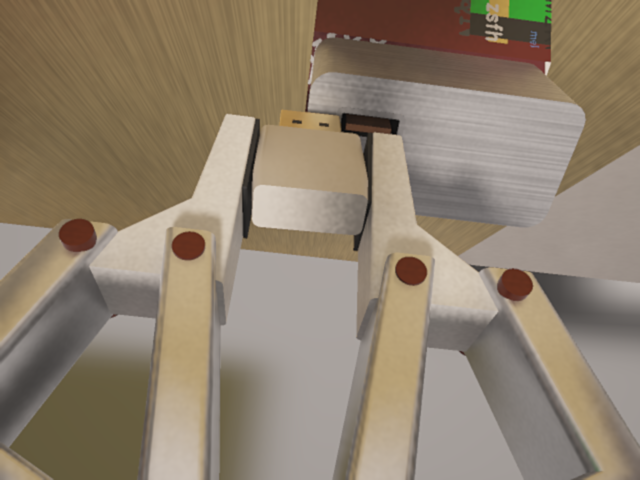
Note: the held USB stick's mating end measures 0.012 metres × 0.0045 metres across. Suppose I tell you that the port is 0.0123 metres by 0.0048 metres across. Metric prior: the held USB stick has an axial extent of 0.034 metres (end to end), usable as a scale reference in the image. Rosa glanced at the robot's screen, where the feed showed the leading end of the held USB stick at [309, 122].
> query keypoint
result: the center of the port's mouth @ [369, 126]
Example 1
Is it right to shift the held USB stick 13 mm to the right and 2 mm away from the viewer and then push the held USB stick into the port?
Not yet. Swing the held USB stick's tail end 2.3° to the left, pivoting on its tip. Then make that move, and push it straight in.
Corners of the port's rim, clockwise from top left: [342, 112], [400, 119], [395, 140], [338, 133]
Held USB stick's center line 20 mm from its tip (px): [309, 167]
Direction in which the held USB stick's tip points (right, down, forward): [-0.02, -0.57, 0.82]
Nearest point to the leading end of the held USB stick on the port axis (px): [369, 131]
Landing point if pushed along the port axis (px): [309, 118]
